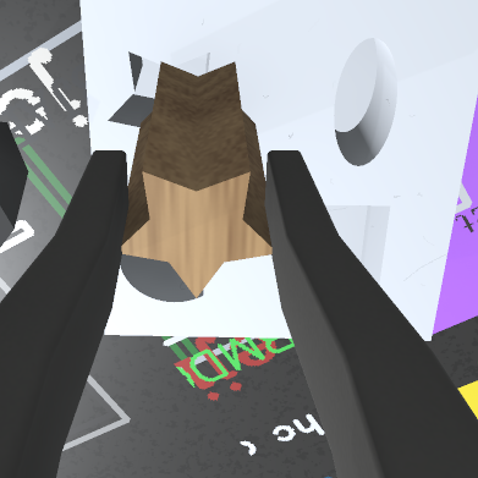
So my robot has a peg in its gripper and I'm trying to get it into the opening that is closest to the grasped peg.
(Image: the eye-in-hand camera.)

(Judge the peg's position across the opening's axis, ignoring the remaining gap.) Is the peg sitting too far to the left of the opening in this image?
No

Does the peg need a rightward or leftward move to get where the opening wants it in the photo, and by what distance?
Leftward, 8.5 mm

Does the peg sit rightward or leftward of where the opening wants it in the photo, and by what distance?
Rightward, 8.5 mm

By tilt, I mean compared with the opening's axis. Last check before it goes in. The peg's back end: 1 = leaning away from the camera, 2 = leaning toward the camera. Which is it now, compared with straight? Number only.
1
